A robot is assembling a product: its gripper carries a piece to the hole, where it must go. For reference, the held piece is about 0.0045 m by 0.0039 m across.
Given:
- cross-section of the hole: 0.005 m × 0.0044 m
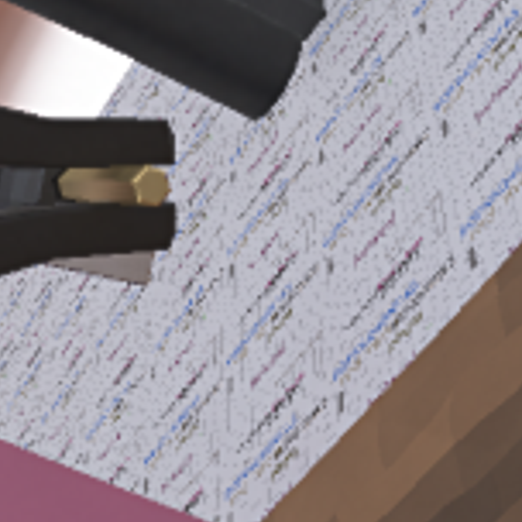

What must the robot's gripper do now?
It's lined up and straight, so guide it straight in.
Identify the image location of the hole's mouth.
(70, 184)
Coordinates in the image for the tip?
(74, 184)
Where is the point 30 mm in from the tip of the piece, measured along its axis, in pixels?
(151, 186)
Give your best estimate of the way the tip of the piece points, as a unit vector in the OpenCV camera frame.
[-0.47, -0.03, 0.88]
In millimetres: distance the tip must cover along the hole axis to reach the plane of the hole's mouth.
1.9 mm
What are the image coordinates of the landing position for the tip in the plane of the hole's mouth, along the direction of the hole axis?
(70, 183)
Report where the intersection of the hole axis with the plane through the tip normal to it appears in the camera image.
(74, 184)
